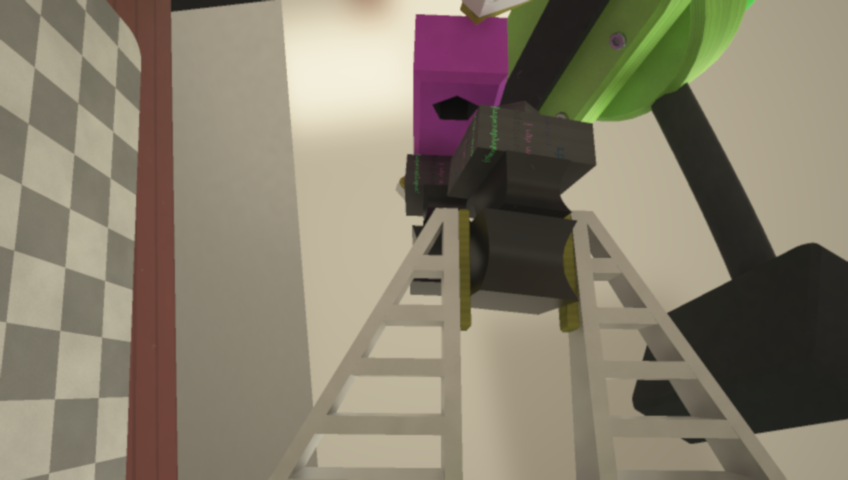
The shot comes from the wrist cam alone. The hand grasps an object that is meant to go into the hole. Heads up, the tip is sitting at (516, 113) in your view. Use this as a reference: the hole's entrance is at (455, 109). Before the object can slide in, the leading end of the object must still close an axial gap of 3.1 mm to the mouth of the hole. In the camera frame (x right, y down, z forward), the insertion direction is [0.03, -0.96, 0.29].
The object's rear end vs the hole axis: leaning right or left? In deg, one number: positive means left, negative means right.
2
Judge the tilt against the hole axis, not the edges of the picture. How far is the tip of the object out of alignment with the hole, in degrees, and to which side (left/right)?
2 degrees, right
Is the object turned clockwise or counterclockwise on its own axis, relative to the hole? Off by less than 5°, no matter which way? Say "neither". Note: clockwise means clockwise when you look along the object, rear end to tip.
clockwise
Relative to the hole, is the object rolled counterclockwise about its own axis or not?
no
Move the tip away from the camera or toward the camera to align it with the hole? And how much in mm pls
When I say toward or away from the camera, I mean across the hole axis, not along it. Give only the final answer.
away, 2 mm
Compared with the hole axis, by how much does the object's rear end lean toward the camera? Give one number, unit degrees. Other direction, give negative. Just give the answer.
0
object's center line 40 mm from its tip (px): (512, 290)
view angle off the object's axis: 58°
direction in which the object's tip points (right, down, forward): [0.07, -0.95, 0.29]
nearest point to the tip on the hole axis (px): (455, 121)
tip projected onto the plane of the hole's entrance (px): (515, 101)
